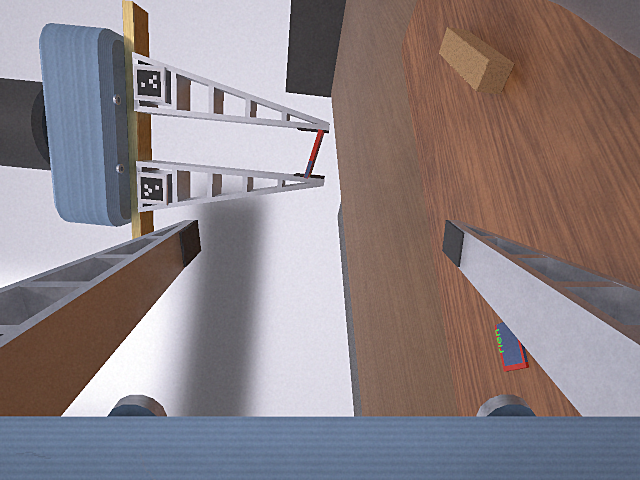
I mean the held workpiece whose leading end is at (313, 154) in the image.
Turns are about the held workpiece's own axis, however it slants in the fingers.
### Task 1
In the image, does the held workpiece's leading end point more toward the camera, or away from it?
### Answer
Toward
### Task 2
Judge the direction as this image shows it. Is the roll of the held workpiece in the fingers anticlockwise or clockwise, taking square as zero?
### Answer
Clockwise
